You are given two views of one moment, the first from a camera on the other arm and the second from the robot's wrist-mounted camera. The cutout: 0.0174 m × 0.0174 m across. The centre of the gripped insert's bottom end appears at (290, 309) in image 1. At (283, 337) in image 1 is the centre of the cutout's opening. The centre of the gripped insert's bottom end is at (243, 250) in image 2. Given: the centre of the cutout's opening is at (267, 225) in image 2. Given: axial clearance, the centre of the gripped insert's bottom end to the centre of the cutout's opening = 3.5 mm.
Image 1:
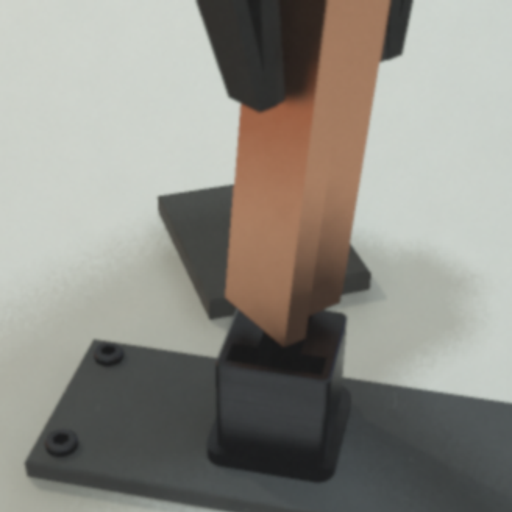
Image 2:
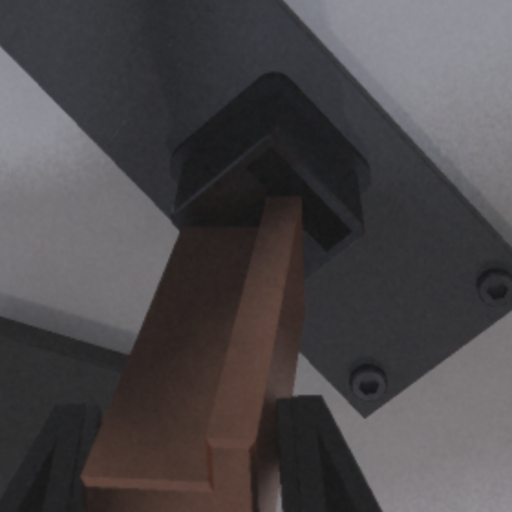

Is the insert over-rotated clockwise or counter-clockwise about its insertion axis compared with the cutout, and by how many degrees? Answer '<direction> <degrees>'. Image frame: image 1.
clockwise 40
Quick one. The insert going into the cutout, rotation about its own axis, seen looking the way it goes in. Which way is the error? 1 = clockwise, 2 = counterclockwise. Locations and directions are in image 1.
1
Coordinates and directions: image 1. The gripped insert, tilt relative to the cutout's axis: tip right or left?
left
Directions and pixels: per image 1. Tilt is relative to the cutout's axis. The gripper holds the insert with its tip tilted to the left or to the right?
The tip is tilted to the left.
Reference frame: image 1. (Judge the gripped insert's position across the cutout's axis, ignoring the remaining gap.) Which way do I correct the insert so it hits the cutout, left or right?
left
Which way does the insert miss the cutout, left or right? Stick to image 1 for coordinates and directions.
right
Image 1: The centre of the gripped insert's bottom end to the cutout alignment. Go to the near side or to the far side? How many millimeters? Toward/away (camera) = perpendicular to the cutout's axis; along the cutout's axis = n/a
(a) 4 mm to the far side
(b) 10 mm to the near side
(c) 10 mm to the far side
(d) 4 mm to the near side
d
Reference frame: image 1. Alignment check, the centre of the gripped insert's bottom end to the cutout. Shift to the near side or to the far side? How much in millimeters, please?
4 mm to the near side
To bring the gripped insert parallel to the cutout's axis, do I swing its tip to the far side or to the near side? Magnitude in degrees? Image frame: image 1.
1° to the far side
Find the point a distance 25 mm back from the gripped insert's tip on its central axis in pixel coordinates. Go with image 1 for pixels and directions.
(306, 188)
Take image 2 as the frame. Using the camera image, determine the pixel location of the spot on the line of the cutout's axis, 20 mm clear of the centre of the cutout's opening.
(263, 290)
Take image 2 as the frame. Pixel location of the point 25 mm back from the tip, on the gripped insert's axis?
(220, 334)
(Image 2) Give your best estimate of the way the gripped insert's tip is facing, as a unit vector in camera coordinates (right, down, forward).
[0.16, -0.25, 0.96]
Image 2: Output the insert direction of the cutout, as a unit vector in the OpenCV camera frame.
[0.09, -0.27, 0.96]
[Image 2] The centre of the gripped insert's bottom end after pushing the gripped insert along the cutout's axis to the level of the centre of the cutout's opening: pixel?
(244, 240)
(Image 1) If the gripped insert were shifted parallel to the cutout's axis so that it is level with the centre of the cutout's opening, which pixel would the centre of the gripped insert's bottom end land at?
(290, 324)
